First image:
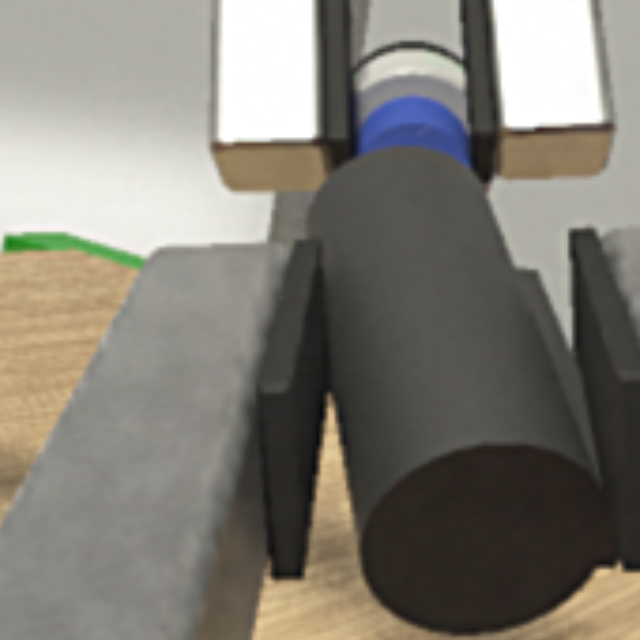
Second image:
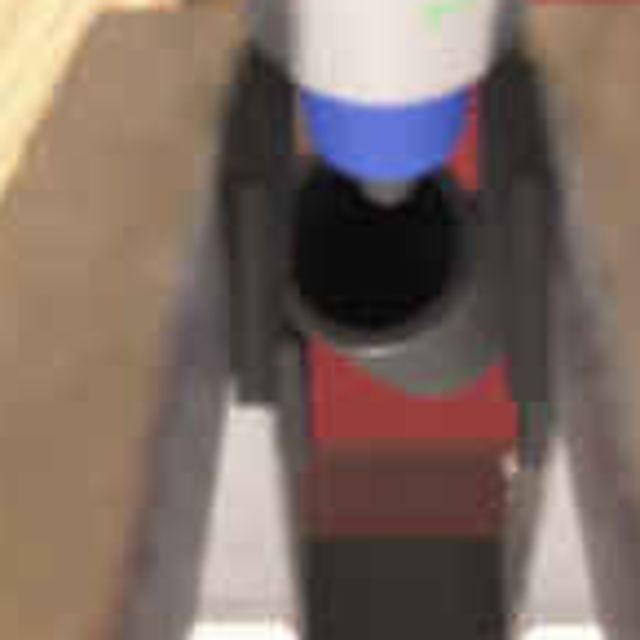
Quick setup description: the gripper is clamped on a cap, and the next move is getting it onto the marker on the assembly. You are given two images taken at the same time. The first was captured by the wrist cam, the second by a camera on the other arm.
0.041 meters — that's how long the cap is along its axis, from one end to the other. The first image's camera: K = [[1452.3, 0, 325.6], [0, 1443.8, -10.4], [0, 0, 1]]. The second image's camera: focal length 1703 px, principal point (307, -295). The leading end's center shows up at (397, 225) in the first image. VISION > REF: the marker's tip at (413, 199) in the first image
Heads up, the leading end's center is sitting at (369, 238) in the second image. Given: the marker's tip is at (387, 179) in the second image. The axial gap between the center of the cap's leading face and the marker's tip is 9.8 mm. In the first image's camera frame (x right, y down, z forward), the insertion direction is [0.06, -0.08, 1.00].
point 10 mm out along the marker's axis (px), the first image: (414, 222)
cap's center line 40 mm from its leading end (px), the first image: (482, 528)
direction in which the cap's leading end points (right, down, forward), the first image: [-0.11, -0.41, 0.91]
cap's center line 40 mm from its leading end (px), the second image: (426, 302)
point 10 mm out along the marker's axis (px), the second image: (388, 242)
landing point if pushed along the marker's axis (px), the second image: (367, 176)
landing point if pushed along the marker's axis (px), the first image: (398, 203)

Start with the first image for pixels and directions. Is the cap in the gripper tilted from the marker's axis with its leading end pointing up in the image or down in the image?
up

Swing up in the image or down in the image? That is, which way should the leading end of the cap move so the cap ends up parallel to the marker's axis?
down

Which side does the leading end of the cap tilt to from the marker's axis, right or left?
left

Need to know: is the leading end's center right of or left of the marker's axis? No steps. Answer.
left

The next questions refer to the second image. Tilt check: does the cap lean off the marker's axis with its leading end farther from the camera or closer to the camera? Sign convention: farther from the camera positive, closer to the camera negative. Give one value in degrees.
-20

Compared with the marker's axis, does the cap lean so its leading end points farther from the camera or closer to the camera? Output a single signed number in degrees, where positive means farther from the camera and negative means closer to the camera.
-20

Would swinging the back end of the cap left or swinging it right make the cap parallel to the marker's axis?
left
